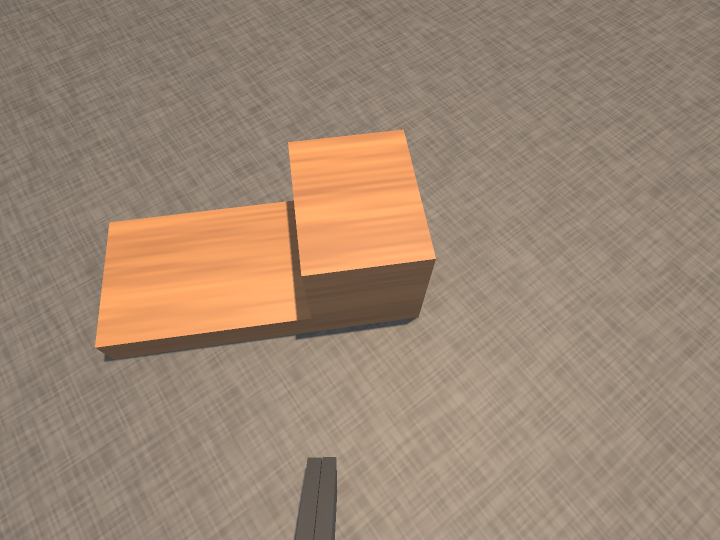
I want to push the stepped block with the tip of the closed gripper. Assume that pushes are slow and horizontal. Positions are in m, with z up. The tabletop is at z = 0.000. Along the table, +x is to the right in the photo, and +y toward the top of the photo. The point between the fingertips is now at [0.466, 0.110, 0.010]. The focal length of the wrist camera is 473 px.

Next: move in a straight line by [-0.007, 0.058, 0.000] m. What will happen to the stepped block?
It slides along with almost no turn.

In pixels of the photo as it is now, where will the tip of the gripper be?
[306, 283]
